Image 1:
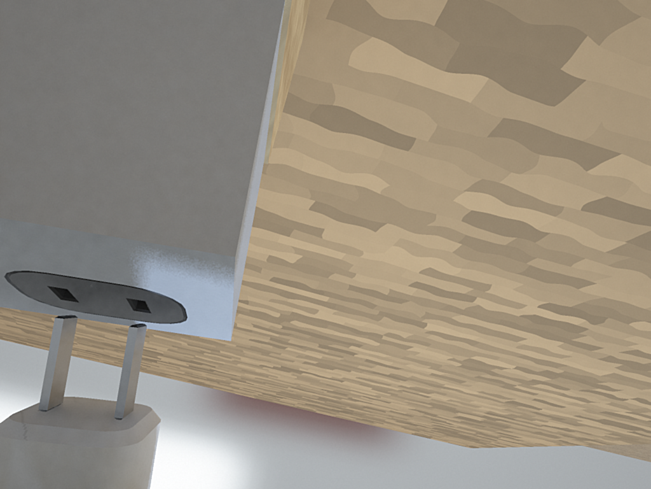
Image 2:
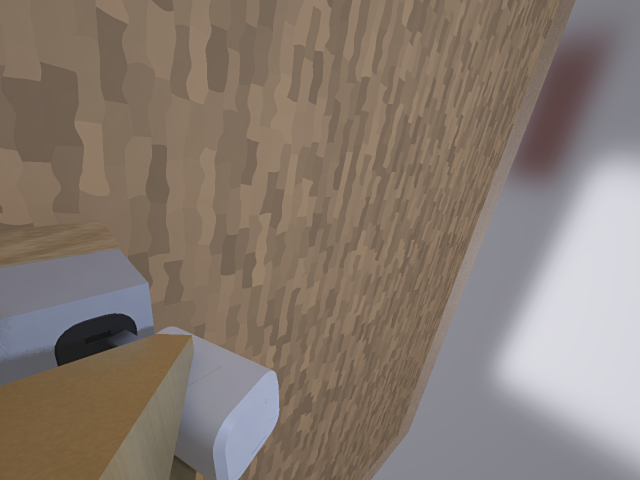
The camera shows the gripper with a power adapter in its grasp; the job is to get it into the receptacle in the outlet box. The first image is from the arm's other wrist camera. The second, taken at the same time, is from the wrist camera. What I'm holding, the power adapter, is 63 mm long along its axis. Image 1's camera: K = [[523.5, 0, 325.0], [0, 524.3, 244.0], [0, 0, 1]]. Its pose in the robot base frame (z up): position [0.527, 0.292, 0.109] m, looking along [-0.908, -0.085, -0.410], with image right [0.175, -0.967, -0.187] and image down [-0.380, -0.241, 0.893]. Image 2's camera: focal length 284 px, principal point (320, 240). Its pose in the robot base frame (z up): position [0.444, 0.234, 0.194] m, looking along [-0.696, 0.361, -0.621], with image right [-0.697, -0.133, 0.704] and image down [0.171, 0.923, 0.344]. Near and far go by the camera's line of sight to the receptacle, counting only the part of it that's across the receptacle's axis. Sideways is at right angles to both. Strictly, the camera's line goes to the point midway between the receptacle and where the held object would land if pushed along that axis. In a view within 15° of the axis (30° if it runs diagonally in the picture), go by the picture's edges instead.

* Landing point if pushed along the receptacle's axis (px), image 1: (106, 308)
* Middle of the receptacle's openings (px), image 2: (101, 352)
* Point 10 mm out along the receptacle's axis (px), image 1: (85, 357)
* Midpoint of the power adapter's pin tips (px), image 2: (119, 350)
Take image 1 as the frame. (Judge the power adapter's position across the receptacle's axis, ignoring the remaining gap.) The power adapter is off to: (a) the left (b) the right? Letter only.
b
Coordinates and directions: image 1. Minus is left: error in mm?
1 mm
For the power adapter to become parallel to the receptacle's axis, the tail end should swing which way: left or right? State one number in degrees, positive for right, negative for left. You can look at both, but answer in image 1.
-6
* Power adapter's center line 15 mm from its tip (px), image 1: (88, 404)
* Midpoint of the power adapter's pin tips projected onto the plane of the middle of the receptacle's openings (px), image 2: (118, 346)
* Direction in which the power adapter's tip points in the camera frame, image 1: [0.12, -0.99, 0.11]
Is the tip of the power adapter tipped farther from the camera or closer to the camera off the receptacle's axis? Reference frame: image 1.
Closer
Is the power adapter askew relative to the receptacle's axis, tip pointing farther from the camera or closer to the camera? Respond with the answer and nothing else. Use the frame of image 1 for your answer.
Closer
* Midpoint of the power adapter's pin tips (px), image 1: (103, 319)
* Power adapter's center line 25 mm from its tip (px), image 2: (164, 375)
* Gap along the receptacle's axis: 2 mm
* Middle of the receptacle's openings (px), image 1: (101, 300)
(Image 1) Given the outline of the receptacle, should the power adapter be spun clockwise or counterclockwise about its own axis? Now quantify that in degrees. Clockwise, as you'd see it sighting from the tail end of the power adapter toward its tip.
3° clockwise
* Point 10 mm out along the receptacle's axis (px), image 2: (107, 367)
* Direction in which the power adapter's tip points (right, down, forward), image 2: [-0.89, -0.18, 0.42]
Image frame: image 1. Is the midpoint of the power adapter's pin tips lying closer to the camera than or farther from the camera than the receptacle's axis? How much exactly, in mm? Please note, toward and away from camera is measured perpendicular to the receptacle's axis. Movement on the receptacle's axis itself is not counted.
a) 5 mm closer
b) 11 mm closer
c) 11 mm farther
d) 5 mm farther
d
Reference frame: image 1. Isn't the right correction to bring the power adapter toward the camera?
Yes
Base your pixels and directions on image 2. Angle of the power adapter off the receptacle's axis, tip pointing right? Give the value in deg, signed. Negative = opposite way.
-17
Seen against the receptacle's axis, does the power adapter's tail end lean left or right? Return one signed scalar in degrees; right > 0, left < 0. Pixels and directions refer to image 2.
+17
